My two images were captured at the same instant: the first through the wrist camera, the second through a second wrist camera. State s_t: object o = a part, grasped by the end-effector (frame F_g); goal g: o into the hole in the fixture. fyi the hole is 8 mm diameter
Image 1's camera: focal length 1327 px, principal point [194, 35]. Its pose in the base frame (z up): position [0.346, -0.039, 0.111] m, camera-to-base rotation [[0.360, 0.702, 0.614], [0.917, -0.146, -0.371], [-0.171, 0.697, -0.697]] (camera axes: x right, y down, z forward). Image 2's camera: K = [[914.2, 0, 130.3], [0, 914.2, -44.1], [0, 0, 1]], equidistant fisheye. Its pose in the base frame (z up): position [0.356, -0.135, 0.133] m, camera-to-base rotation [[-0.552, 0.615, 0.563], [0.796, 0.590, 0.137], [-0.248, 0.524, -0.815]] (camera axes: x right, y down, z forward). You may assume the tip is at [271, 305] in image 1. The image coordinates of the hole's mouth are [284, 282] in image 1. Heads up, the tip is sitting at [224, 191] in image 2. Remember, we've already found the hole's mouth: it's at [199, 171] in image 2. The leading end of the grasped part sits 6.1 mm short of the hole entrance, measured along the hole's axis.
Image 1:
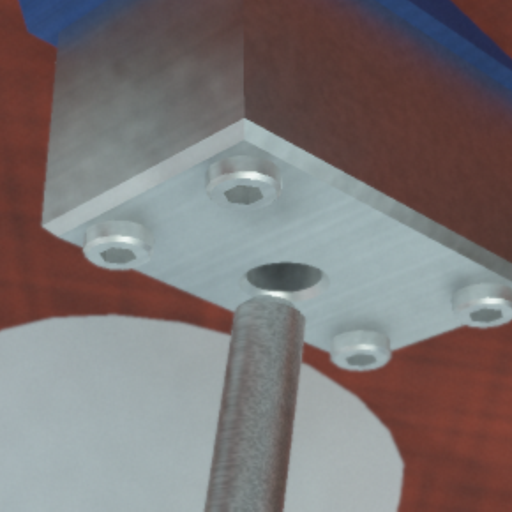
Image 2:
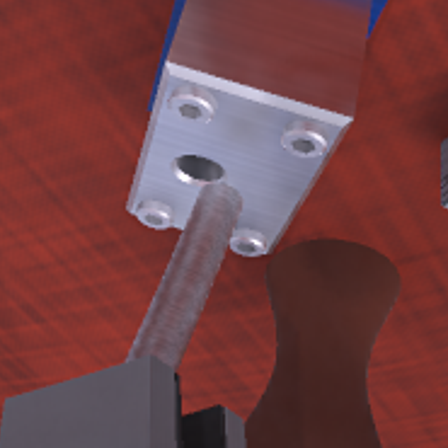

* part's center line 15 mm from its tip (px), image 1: [251, 456]
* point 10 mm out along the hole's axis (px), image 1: [287, 374]
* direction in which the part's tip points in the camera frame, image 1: [0.16, -0.80, 0.58]
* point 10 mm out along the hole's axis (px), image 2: [183, 224]
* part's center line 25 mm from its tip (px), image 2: [168, 326]
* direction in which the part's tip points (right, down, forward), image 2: [0.37, -0.58, 0.73]
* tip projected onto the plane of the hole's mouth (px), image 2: [233, 159]
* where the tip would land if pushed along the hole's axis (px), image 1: [270, 249]
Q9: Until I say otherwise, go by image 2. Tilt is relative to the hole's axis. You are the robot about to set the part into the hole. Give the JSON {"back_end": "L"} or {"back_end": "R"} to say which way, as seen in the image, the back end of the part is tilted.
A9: {"back_end": "L"}
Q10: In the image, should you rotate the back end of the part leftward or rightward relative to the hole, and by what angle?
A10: Rightward, 6°
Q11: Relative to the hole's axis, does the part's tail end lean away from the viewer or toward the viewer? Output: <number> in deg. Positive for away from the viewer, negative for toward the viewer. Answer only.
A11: -6
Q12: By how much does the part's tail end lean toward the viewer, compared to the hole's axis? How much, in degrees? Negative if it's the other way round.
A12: 6
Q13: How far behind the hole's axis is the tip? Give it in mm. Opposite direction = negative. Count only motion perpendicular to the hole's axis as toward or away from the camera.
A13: -6.4
